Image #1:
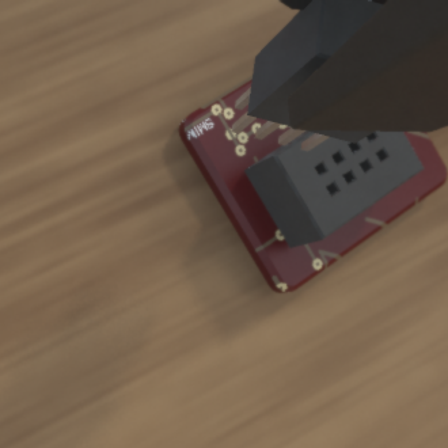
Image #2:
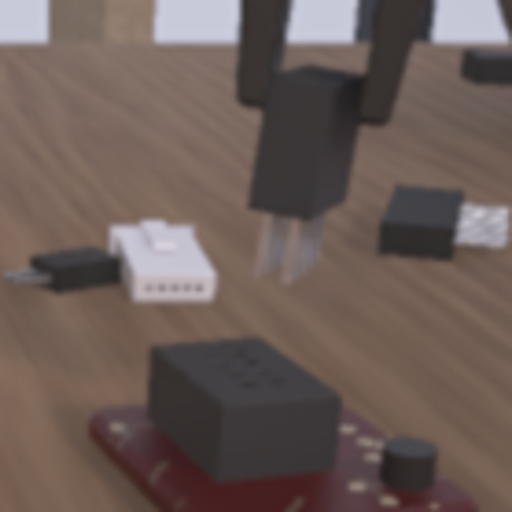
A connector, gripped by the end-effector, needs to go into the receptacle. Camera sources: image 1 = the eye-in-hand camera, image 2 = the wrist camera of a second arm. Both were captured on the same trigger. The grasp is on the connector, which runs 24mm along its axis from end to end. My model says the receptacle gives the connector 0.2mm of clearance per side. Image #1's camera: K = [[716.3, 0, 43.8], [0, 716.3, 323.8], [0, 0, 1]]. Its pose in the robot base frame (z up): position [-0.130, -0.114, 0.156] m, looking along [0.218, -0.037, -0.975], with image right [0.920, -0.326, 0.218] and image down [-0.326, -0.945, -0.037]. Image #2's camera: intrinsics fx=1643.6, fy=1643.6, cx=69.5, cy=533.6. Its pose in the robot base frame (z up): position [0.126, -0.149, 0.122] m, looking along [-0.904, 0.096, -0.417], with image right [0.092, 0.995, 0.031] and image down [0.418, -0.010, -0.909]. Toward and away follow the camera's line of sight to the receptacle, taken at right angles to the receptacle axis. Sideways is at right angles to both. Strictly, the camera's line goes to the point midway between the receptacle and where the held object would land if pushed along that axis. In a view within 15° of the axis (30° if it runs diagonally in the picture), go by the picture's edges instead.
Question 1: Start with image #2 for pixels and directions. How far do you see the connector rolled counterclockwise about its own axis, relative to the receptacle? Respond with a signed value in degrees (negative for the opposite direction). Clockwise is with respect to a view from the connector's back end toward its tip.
-44
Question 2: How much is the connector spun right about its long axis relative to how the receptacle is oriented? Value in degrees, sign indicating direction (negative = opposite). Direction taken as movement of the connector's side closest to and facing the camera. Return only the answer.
-44
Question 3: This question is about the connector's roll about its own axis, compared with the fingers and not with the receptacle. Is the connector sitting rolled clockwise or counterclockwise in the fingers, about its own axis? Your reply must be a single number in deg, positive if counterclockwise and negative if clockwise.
-13
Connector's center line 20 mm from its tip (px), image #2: x=314, y=110
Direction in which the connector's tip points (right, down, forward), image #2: [-0.12, 0.91, 0.40]
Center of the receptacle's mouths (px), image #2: x=243, y=368
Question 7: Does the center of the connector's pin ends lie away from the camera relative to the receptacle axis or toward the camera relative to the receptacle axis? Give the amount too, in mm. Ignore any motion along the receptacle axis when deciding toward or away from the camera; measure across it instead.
Away, 17.4 mm
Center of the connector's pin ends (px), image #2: x=285, y=272
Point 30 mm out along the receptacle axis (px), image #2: x=263, y=108
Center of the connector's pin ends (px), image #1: x=271, y=126
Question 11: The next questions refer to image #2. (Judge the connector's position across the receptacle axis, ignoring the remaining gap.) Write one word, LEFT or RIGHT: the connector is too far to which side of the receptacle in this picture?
RIGHT
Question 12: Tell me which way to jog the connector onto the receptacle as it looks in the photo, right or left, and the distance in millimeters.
Left, 4.1 millimeters
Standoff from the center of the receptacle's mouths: 7.1 mm
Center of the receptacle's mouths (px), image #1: x=352, y=161
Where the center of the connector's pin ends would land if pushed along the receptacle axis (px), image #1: x=246, y=141
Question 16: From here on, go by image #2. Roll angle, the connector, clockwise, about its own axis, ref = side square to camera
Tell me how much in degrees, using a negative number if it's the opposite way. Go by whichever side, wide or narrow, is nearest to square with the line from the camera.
16
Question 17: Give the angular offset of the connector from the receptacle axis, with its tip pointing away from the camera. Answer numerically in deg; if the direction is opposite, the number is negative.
-1
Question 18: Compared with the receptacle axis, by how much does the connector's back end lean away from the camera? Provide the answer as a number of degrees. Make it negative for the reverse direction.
1
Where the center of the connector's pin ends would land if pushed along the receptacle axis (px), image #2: x=280, y=326
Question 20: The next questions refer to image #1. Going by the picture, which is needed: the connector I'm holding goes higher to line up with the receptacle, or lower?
lower
